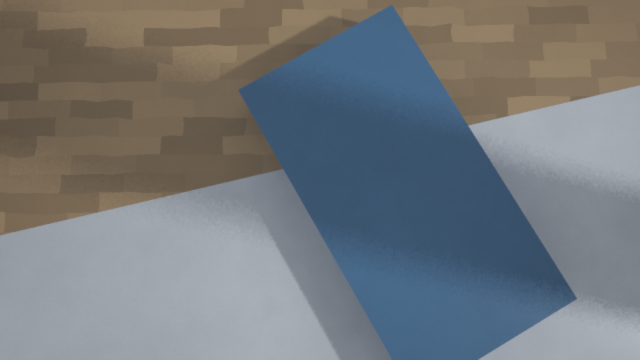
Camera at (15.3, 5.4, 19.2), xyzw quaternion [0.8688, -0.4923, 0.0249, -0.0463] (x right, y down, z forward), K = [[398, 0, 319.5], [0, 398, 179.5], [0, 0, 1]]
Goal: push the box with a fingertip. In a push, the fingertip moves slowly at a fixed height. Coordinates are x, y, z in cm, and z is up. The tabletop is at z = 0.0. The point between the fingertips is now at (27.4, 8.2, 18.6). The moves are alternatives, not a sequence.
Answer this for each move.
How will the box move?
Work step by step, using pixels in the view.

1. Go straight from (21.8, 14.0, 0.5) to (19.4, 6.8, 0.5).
Center of mass: (397, 193)
Path: (239, 18) to (340, 132)
The line of the push goes through the center of mass.
That leaves almost no lever to turn it.
Answer: It slides along with almost no turn.

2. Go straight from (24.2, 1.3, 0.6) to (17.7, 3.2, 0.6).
Center of mass: (397, 193)
Path: (489, 106) to (388, 202)
The line of the push goes through the center of mass.
That leaves almost no lever to turn it.
Answer: It slides along with almost no turn.
